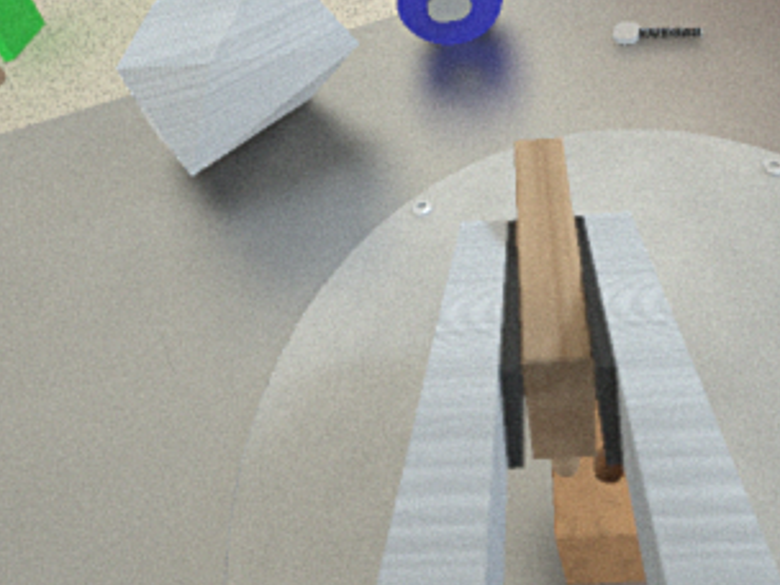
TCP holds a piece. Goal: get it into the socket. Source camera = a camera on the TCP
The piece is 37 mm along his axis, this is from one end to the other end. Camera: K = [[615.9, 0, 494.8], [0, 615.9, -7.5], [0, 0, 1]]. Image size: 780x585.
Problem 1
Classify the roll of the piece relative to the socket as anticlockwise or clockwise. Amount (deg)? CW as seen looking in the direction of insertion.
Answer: 1.2° anticlockwise
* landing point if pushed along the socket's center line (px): [561, 386]
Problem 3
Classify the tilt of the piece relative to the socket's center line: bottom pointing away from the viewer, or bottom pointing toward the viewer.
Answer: away
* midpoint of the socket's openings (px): [596, 372]
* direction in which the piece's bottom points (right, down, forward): [0.09, 0.89, 0.45]
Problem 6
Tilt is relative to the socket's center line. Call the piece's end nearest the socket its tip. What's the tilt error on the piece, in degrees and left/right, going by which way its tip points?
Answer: 4.8° left
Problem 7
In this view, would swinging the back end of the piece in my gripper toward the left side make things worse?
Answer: No
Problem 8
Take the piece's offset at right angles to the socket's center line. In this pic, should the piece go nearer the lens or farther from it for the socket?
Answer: Farther
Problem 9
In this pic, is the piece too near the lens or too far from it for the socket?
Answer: Too near
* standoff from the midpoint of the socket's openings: 6.1 mm
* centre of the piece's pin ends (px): [557, 366]
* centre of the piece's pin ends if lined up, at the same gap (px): [593, 351]
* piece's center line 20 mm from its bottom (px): [551, 295]
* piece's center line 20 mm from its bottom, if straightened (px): [541, 294]
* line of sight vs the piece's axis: 32.1°
